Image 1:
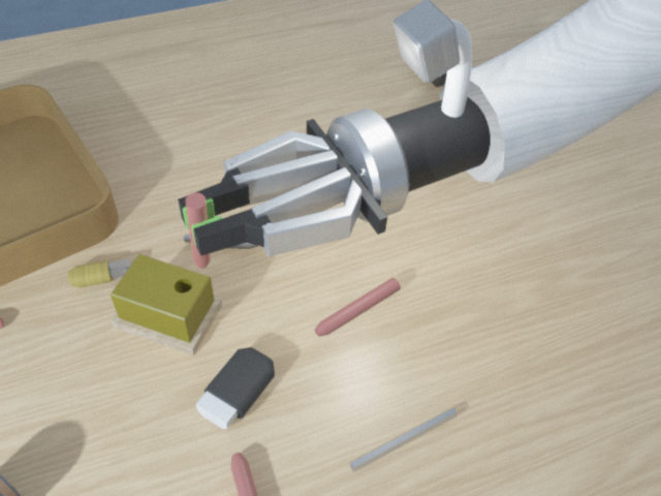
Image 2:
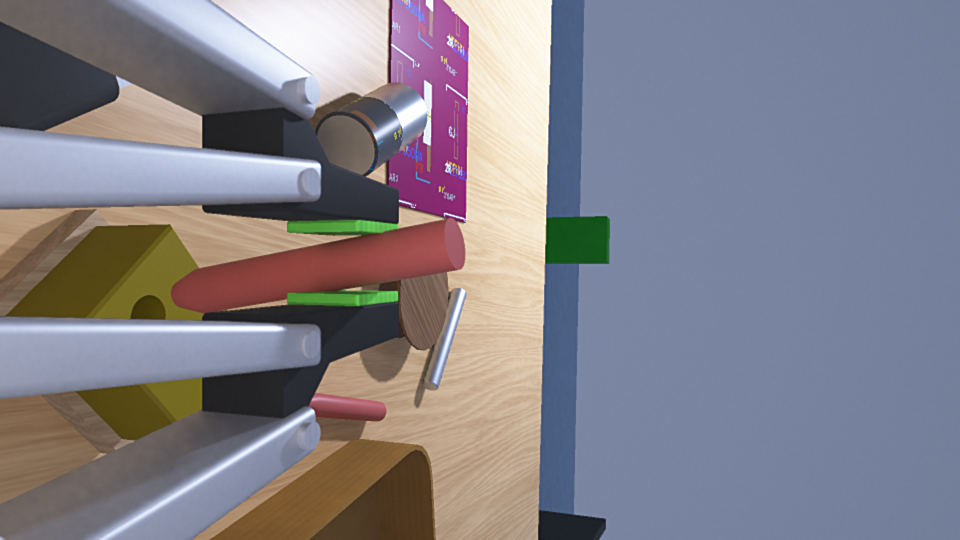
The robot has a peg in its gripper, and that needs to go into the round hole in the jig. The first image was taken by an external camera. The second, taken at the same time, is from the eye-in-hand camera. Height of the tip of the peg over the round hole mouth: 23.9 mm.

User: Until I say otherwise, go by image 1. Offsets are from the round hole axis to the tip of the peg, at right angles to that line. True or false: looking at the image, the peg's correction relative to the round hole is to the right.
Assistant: False
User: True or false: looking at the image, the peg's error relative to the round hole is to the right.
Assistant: True
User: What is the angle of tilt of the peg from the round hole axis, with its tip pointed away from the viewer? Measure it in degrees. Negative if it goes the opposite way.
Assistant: +9
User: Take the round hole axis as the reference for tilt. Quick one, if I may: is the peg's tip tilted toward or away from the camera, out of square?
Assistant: Away
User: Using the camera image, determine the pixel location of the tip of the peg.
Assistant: (202, 264)
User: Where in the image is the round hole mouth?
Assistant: (183, 285)
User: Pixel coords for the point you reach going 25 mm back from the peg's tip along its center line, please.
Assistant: (200, 244)
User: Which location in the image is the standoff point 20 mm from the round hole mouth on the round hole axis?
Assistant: (179, 267)
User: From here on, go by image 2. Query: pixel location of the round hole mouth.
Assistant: (148, 317)
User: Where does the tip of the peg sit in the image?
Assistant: (181, 294)
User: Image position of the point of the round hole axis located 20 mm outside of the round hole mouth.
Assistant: (208, 319)
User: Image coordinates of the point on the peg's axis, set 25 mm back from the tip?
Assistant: (267, 278)
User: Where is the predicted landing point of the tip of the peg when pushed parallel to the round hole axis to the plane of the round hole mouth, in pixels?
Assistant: (105, 293)
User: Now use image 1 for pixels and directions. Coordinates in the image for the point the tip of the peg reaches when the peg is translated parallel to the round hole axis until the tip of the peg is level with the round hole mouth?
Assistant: (206, 286)
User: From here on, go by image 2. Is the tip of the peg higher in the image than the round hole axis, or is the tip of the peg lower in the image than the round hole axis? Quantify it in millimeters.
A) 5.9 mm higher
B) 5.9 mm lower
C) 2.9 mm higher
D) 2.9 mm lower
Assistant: A
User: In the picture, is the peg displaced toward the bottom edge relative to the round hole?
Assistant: No
